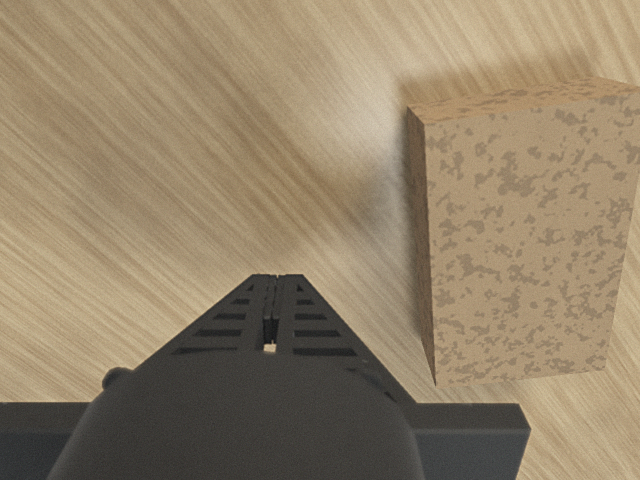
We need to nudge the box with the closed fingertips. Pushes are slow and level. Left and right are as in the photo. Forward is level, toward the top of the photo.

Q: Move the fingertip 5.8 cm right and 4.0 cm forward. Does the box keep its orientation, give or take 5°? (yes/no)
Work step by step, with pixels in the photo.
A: The push goes from [278, 287] to [521, 140].
In the photo, it goes mostly right.
The center of mass is at [510, 244]. Projected to the push's height, it's at [519, 255].
The push's line passes above the center of mass.
Pushing right, above the center of mass, turns it clockwise.
Answer: no

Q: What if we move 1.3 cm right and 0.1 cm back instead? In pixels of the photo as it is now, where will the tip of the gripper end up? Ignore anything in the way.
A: [325, 290]
